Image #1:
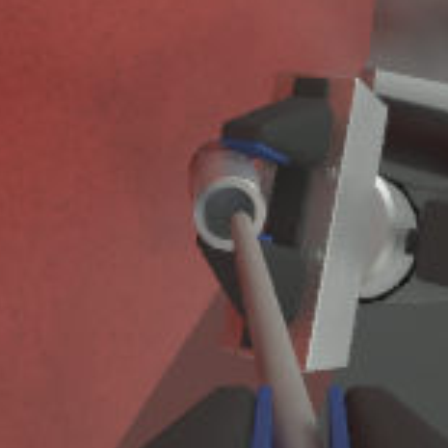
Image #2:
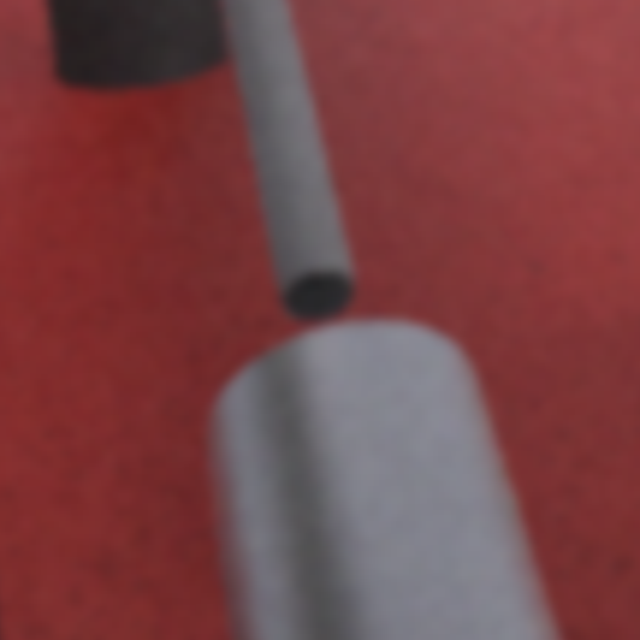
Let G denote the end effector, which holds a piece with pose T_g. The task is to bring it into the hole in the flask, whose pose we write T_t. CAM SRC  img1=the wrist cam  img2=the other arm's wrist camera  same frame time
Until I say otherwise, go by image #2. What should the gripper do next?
It's lined up and straight, so slide it straight in.
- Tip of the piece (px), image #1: (240, 223)
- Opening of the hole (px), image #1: (229, 213)
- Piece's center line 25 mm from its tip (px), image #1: (246, 246)
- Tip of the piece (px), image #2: (318, 296)
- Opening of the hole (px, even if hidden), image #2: (343, 415)
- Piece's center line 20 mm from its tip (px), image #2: (286, 145)
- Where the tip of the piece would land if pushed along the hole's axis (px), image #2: (340, 391)
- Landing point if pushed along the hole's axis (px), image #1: (238, 215)
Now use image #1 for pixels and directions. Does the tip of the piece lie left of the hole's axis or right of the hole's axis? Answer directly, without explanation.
Right
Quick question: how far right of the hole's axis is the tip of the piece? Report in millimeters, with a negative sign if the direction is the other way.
3
